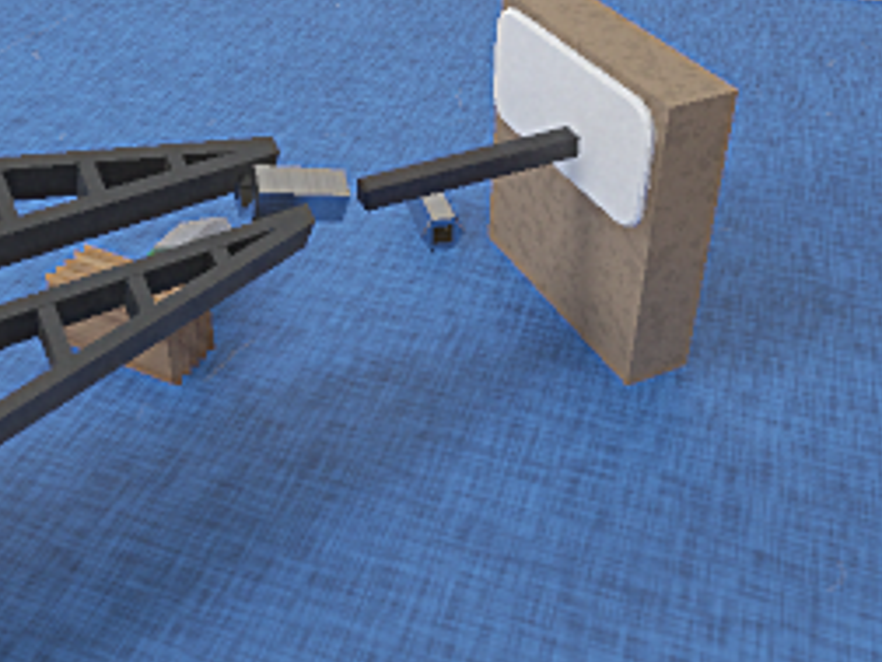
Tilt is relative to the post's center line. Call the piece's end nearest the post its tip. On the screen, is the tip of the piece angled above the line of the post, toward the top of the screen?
No
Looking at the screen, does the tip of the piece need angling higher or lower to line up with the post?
Higher
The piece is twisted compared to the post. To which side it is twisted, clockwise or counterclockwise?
Clockwise
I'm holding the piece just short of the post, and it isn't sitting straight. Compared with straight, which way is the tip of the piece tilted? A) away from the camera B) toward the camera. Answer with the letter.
A
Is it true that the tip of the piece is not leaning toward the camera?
Yes
